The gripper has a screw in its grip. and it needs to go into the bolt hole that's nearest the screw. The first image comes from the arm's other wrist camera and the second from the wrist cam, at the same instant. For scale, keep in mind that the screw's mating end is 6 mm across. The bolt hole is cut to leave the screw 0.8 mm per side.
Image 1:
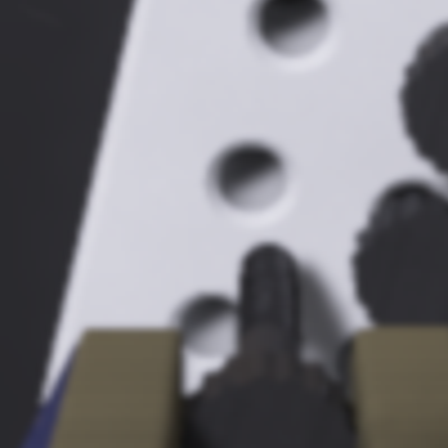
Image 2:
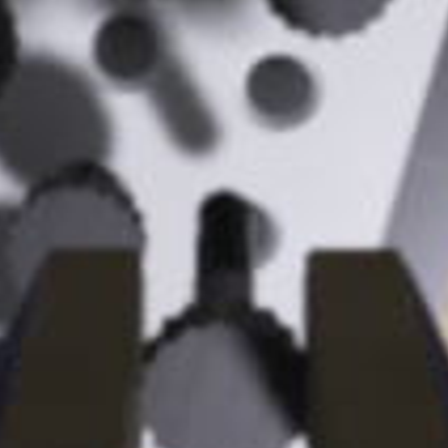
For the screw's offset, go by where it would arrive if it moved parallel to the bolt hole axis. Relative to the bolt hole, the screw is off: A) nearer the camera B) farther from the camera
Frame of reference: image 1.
B
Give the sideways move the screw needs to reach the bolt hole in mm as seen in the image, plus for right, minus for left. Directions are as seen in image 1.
-1.6 mm
